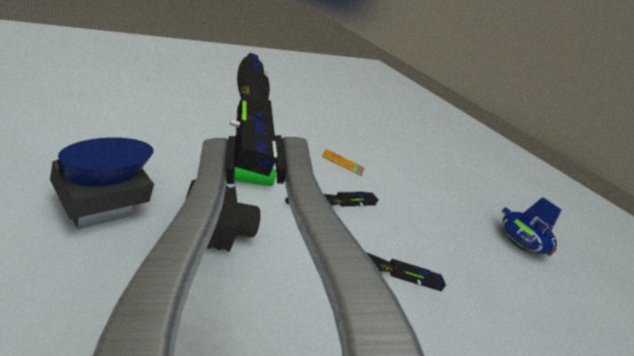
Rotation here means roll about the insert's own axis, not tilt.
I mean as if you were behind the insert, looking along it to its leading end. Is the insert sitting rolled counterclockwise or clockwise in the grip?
clockwise
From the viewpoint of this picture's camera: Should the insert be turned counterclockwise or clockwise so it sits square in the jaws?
counterclockwise
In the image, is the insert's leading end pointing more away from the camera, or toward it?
away
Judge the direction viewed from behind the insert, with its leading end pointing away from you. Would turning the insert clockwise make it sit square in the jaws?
no
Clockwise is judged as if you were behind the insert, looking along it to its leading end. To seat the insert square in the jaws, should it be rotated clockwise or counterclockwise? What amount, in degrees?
20 degrees counterclockwise
